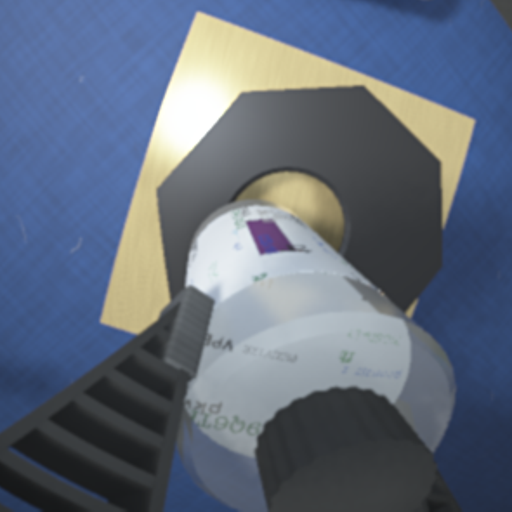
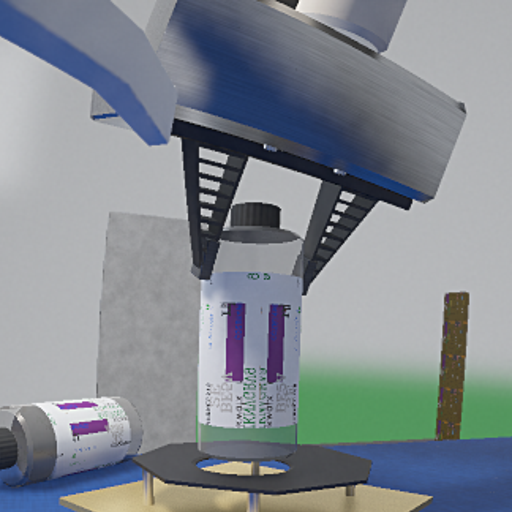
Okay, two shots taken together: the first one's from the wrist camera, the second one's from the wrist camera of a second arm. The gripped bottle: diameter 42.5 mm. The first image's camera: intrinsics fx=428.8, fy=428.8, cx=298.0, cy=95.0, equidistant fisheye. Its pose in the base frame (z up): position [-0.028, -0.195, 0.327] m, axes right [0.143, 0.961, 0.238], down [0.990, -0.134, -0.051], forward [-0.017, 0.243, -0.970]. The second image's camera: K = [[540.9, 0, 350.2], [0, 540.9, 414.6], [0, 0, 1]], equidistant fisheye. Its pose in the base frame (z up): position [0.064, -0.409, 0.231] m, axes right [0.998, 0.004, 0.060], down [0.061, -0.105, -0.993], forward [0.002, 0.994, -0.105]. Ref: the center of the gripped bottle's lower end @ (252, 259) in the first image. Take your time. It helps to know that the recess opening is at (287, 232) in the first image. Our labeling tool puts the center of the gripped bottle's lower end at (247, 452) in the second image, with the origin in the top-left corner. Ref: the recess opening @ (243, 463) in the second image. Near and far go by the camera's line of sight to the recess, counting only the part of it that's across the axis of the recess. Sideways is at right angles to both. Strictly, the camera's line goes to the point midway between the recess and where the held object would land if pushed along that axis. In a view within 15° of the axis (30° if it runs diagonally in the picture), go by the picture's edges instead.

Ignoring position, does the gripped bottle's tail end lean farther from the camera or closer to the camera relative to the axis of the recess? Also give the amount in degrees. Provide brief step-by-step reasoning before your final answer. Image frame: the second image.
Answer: If it were straight, the gripped bottle would be seen about 79° from end-on
It's seen about 78° from end-on
Its tail end leans 79 - 78 = 1° closer to the camera, so its leading end points farther from the camera
=> 1° closer

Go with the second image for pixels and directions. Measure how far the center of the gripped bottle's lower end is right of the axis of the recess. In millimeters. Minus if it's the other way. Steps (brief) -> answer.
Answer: Leading end at (247, 452), recess at (243, 463)
Gap along the axis ≈ 7.9 mm
Pushed straight in, it lands at (247, 470)
Its miss has a component of 4.2 px right
Scale that way ≈ 2.24 px/mm
Offset = 4.2 / 2.24 = 1.9 mm
=> 1.9

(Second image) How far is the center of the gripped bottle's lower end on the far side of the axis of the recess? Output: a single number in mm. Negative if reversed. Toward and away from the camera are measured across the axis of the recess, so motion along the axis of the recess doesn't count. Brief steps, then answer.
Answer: The second image: leading end at (247, 452), recess at (243, 463)
The first image: leading end at (252, 259), recess at (287, 232)
Let g be the gap along the axis, d the offset away from the second image's camera, and s the offset to the right in the second image
s ≈ 1.9 mm
In the second image it looks 4.6 mm out along the axis: 0.98 g + 0.2 d = 4.6
In the first image it looks -15.0 mm across the axis (right is positive): 0.95 d - 0.32 s = -15.0
Solving: g = 7.8 mm, d = -15.1 mm
=> -15.1
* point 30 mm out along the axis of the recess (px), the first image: (309, 258)
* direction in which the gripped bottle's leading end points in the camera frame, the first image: [-0.21, 0.07, 0.97]
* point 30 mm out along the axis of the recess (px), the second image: (245, 397)
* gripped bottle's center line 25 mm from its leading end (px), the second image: (248, 394)
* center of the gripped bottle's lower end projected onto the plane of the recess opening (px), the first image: (249, 252)
